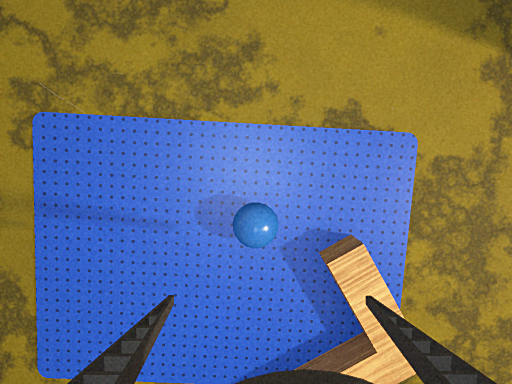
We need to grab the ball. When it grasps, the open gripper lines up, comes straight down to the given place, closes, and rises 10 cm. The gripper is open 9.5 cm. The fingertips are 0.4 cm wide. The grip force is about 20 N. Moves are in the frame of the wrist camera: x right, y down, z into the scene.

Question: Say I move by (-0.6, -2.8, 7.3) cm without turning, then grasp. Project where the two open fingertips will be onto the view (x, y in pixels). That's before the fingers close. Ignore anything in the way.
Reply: (192, 227) and (322, 227)

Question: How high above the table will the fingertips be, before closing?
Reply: 1.9 cm

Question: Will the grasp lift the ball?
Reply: Yes.

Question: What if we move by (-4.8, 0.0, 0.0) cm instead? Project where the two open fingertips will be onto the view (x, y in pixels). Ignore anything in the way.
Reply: (76, 299) and (269, 299)

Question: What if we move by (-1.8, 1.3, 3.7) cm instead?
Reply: (160, 299) and (314, 299)

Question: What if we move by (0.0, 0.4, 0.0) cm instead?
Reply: (174, 307) and (365, 308)

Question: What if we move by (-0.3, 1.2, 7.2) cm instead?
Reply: (195, 281) and (326, 281)
